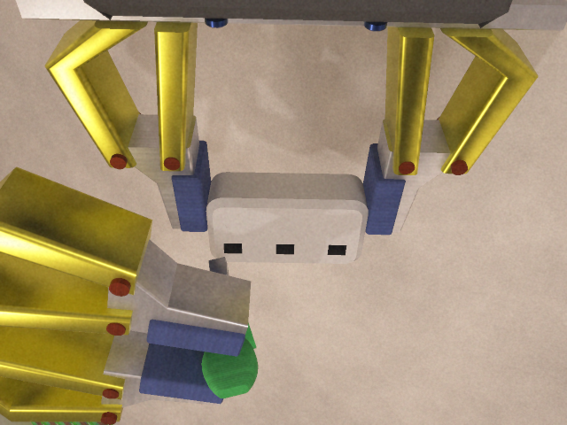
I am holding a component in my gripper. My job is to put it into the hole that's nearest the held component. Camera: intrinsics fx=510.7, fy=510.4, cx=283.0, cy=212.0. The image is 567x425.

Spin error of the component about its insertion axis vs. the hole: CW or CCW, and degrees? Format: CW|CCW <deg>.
CCW 9
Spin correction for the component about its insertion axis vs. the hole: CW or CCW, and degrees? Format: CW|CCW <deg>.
CW 9
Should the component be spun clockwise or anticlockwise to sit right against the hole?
clockwise
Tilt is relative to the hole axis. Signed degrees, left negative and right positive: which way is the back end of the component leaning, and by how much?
+11°
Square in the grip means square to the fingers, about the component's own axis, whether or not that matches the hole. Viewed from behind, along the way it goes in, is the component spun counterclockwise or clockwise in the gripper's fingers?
counterclockwise
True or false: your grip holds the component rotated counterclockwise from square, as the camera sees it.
True
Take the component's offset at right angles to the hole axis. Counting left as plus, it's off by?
4.3 mm
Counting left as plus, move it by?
-4.3 mm
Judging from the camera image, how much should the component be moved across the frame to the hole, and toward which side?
4.3 mm toward the right
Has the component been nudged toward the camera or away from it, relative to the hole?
Away from it
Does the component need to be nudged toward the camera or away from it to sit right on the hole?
Toward it
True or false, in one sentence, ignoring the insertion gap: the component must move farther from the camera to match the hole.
False, it must not move farther from the camera.
